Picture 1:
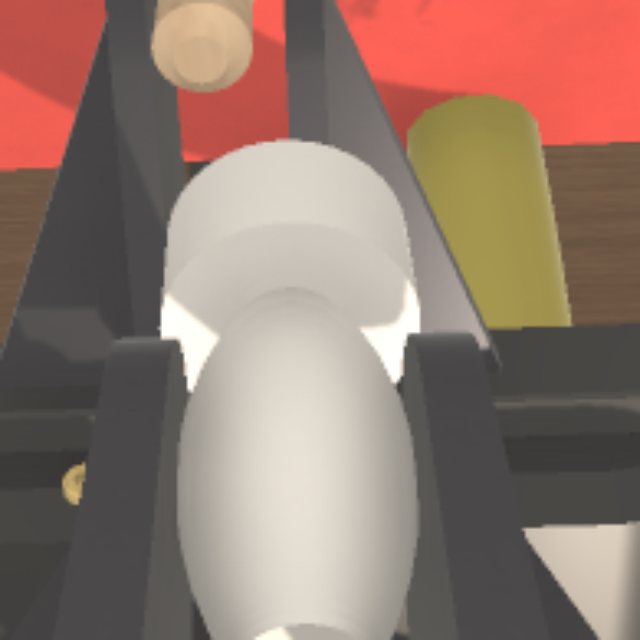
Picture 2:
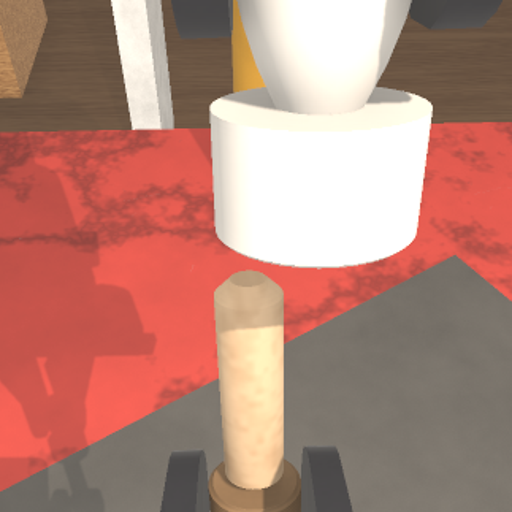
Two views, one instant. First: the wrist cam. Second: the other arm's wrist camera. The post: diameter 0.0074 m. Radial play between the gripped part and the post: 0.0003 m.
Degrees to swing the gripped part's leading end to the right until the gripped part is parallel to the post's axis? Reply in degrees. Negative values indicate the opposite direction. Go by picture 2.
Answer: +1
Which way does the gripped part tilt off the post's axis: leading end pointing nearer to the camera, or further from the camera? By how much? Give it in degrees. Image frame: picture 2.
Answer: 1 degree nearer
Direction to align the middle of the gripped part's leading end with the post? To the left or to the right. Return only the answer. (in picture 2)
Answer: Left
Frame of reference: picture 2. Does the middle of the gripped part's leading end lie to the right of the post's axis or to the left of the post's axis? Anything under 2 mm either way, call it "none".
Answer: Right
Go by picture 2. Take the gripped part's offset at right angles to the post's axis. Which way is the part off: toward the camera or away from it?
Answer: Toward the camera, 9.3 mm.
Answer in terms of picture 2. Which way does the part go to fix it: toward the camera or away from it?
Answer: Away from the camera, 9.3 mm.
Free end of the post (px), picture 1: [201, 60]
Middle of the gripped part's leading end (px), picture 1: [286, 240]
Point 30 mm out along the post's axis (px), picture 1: [178, 329]
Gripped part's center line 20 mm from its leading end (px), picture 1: [295, 441]
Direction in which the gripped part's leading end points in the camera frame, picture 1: [-0.02, -0.54, 0.84]
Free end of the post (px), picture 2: [247, 278]
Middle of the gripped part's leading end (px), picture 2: [314, 228]
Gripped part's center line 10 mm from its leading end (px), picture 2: [319, 102]
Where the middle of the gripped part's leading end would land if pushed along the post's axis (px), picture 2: [311, 322]
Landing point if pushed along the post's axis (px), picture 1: [285, 168]
